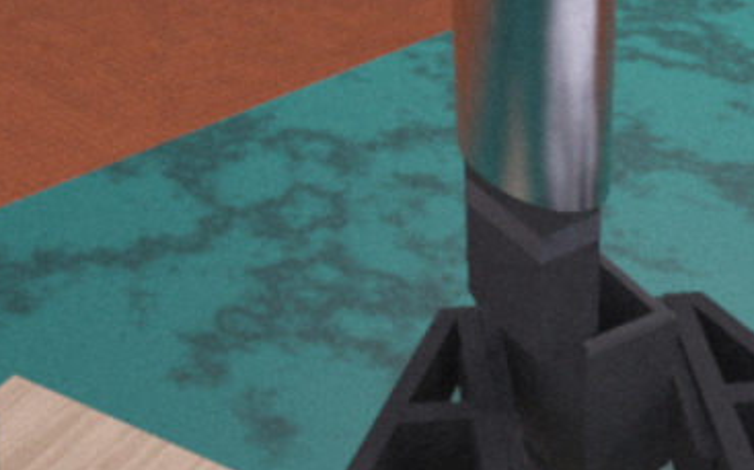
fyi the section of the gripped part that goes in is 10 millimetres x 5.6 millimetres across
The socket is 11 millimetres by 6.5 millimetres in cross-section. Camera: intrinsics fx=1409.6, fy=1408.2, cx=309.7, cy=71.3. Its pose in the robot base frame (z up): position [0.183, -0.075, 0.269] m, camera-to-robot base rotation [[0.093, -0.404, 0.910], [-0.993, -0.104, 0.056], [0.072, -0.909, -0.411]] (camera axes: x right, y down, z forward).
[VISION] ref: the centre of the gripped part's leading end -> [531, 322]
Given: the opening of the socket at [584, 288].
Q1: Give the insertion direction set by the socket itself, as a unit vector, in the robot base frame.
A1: [0.12, -0.14, -0.98]
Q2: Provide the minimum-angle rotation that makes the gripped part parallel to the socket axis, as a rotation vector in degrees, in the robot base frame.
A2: [0, 0, 0]
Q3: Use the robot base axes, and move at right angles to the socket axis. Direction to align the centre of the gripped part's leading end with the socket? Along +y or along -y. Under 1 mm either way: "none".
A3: -y
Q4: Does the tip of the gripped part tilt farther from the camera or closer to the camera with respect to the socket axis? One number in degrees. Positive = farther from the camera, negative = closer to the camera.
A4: 0
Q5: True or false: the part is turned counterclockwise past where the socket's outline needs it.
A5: True
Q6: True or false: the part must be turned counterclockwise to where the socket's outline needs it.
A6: False
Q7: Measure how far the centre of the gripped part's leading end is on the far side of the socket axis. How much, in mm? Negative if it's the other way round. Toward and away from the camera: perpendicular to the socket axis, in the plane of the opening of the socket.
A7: -5.6
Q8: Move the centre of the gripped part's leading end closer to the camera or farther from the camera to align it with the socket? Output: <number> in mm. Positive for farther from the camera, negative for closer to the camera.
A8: 5.6
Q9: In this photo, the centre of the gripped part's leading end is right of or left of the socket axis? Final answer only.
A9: left
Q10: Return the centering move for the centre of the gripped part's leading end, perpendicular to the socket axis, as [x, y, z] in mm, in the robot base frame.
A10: [5.3, -4.6, 1.3]
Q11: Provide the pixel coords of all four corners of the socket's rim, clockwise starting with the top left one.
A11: [516, 267], [577, 243], [655, 311], [591, 338]
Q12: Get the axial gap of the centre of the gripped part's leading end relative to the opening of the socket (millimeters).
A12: 0.9 mm
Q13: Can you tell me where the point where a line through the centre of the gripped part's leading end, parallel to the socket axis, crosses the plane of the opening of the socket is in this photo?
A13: [531, 330]
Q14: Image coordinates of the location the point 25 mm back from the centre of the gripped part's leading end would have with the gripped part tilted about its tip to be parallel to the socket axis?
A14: [530, 59]
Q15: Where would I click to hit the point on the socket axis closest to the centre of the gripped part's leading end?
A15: [584, 281]
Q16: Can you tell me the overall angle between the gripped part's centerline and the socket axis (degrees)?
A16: 0°
